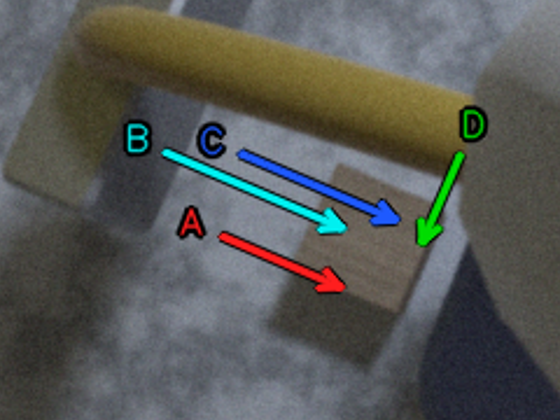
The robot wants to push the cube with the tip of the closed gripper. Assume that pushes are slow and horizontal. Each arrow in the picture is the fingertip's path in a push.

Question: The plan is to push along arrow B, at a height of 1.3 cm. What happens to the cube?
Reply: It slides along with almost no turn.
